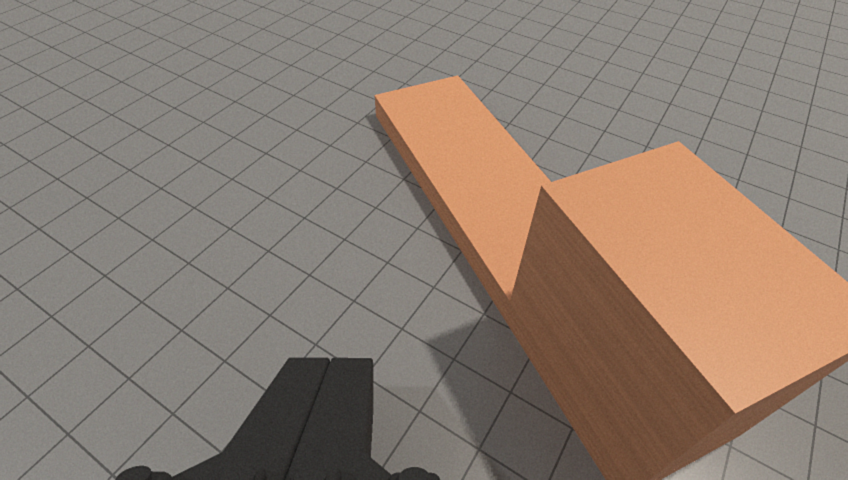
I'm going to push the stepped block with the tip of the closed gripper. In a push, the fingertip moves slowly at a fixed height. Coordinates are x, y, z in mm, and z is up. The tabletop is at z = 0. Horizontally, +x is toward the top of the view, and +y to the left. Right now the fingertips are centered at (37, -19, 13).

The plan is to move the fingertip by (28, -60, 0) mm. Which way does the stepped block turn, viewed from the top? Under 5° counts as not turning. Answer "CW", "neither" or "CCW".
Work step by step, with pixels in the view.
The push goes from (331, 384) to (560, 291).
In the view, it goes mostly right.
The center of mass is at (586, 268). Projected to the push's height, it's at (578, 285).
The push's line passes through the center of mass.
Pushing right, through the center of mass, slides it with almost no turn.
Answer: neither

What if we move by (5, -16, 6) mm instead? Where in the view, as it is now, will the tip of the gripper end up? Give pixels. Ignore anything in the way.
(398, 354)

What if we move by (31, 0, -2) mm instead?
(343, 284)

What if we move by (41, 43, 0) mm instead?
(199, 248)
